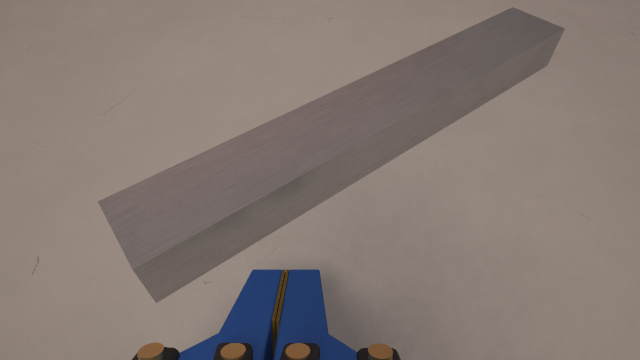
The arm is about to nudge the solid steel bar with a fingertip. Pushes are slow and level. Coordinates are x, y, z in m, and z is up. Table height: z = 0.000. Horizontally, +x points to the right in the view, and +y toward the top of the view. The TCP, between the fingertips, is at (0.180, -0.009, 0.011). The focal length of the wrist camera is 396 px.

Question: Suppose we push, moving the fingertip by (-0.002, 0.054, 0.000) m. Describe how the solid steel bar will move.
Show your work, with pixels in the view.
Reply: The push goes from (286, 297) to (289, 165).
In the view, it goes mostly up.
The center of mass is at (382, 115).
The push's line passes left of the center of mass.
Pushing up, left of the center of mass, turns it clockwise.
Answer: It slides, and turns clockwise by about 10° (seen from above).
